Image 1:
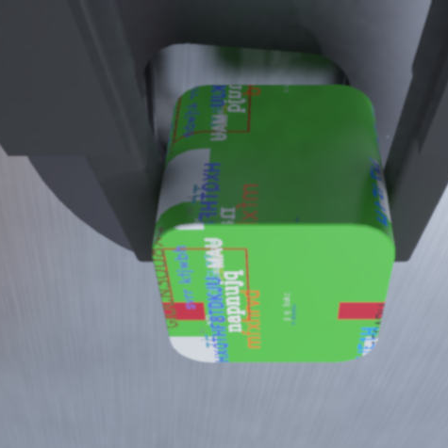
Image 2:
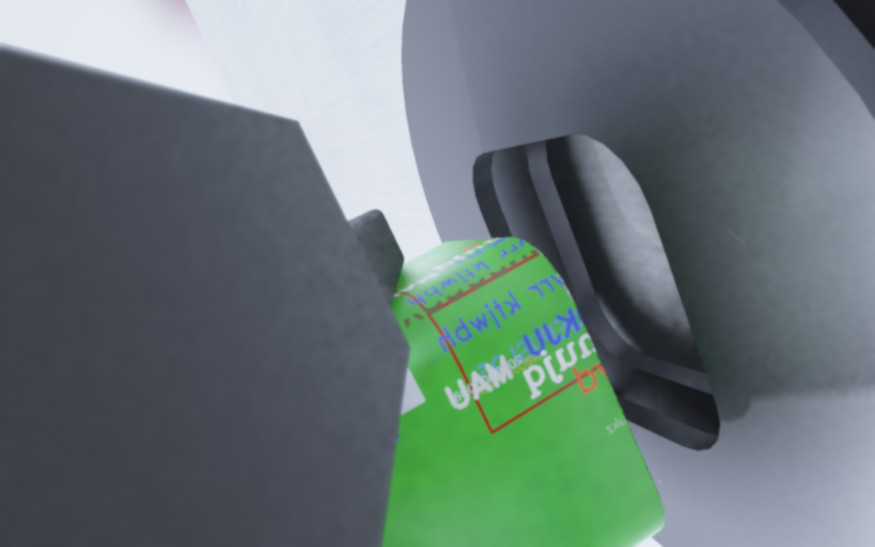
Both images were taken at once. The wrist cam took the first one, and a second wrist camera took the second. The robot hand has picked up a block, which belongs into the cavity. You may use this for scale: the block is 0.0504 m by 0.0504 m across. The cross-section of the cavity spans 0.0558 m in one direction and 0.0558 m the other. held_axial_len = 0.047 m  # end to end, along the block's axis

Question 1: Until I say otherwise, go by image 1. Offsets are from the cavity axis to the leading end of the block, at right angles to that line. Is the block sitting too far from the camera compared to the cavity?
No
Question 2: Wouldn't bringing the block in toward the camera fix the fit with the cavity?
No
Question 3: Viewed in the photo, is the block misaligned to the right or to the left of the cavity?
Right
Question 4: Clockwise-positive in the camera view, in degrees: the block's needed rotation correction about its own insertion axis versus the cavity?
4°
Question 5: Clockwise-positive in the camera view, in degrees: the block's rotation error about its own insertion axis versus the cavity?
-4°
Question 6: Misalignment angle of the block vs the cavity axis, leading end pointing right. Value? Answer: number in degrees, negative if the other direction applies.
-1
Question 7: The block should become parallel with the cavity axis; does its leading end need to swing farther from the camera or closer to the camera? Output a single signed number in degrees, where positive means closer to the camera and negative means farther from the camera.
-1
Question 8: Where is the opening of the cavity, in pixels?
[244, 137]
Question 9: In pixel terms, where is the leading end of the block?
[273, 164]
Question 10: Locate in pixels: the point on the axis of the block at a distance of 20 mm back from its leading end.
[273, 217]
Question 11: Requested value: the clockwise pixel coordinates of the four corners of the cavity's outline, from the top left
[138, 39], [358, 57], [328, 215], [151, 203]
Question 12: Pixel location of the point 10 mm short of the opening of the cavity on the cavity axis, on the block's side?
[243, 160]
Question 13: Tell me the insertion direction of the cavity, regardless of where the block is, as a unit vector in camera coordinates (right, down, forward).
[0.02, -0.76, 0.65]
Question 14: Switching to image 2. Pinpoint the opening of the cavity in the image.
[576, 289]
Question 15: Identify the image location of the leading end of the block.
[536, 369]
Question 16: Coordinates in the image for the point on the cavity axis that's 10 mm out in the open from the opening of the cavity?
[531, 314]
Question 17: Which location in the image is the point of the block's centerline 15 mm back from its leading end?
[464, 412]
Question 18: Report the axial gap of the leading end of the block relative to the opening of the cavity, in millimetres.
14.0
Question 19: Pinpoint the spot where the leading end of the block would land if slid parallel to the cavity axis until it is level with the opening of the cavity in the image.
[599, 331]
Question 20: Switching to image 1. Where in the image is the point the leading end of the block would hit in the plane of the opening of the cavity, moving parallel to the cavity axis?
[274, 132]
